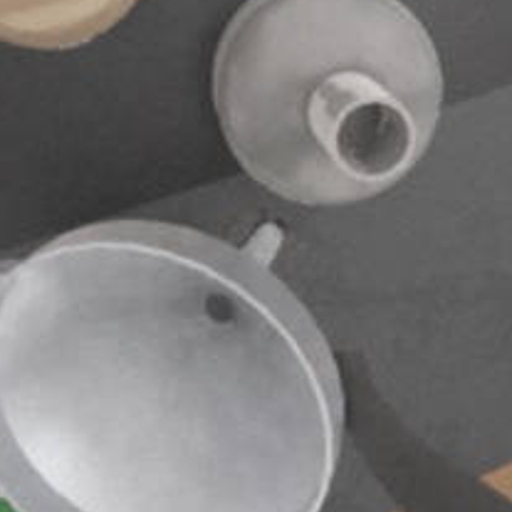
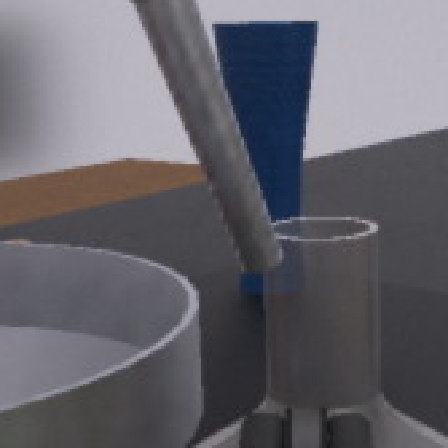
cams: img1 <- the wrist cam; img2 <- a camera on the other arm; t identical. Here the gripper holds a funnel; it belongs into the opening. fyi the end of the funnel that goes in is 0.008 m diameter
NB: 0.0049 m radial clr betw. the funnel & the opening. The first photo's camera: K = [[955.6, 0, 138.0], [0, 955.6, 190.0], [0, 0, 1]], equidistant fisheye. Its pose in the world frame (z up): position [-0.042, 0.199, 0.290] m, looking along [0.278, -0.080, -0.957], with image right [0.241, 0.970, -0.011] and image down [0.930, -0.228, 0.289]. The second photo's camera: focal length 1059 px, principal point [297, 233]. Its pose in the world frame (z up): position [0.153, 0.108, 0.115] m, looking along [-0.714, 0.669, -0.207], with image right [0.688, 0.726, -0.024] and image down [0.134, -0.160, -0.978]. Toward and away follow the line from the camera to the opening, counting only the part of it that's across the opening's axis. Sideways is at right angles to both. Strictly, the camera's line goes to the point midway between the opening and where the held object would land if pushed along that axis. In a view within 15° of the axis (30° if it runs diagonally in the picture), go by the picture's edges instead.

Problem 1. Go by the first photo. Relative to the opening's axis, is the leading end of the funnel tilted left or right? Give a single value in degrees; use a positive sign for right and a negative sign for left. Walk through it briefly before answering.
Leading end at [269, 236]
50 mm back along its center line: [208, 325]
If it were straight, that would be at [300, 326]
The difference has a component of 79.8 px left
At about 5.27 px/mm, that's 79.8 / 5.27 = 15.1 mm
Its rear end leans asin(15.1 / 50) = 18° that way, so its leading end points right
=> +18
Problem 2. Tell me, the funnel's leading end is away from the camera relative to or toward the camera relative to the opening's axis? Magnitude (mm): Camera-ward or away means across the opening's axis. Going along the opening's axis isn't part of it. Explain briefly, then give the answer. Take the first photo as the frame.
The first photo: leading end at [269, 236], opening at [373, 139]
The second photo: leading end at [262, 262], opening at [320, 228]
Let g be the gap along the axis, d the offset away from the first photo's camera, and s the offset to the right in the first photo
s ≈ -32.8 mm
In the first photo it looks 0.1 mm out along the axis: 0.33 g + 0.92 d + 0.21 s = 0.1
In the second photo it looks -5.0 mm out along the axis: 0.98 g - 0.09 d + 0.18 s = -5.0
Solving: g = 1.6 mm, d = 7.0 mm
=> 7.0 mm away
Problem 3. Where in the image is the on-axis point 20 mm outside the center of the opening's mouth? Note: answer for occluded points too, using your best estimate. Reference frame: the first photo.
[394, 161]
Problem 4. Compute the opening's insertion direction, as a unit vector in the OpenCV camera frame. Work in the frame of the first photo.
[0.01, -0.29, 0.96]
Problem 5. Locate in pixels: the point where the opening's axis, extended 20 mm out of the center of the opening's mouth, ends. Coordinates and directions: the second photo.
[318, 115]
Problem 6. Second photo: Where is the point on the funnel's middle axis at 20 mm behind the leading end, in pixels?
[216, 140]
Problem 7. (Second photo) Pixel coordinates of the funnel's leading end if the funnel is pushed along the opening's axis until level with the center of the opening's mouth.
[263, 273]
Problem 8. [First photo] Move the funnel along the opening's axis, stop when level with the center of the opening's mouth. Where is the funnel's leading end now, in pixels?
[268, 234]
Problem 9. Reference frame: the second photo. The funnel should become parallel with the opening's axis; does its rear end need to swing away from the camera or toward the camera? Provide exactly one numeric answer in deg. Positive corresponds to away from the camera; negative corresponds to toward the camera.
+11
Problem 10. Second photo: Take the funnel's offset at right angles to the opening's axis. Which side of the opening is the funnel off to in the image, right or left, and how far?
Left, 9.5 mm
